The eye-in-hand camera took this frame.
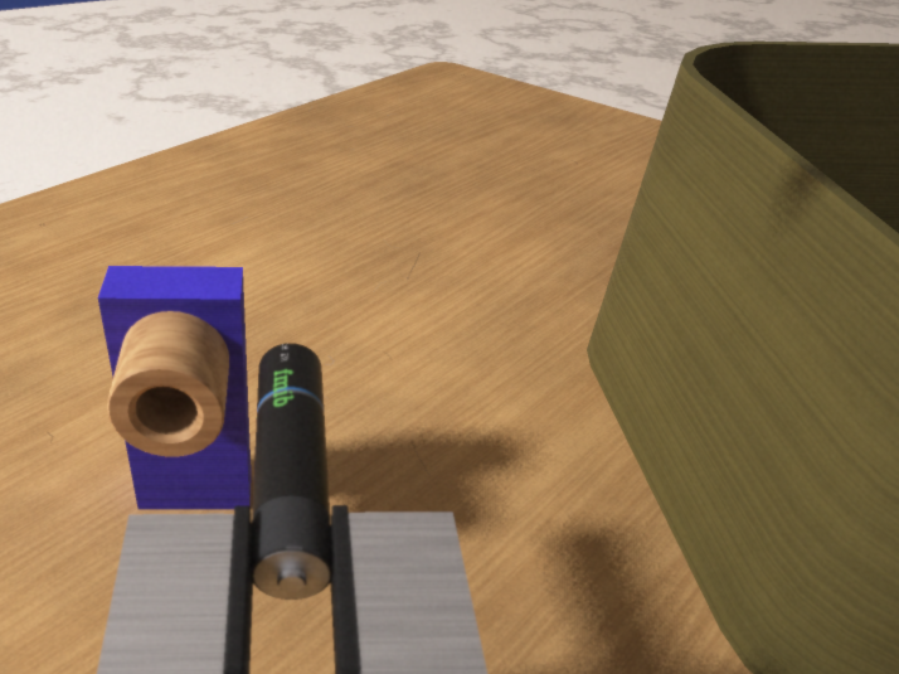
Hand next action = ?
Move the gripped cell 20 mm to the left and 14 mm away from the viewer. Then slide it straight in.
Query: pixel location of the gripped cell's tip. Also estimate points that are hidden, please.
(290, 368)
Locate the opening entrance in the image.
(165, 415)
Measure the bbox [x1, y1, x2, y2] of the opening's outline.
[134, 390, 196, 438]
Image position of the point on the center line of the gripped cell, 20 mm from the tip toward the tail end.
(290, 448)
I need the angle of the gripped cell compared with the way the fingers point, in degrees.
0
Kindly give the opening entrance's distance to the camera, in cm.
13.8 cm
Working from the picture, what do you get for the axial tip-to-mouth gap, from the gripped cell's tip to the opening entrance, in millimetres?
2
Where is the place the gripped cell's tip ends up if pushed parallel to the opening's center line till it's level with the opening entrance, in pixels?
(290, 362)
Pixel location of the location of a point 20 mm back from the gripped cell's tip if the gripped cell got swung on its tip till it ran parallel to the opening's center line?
(290, 448)
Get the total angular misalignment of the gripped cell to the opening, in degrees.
0
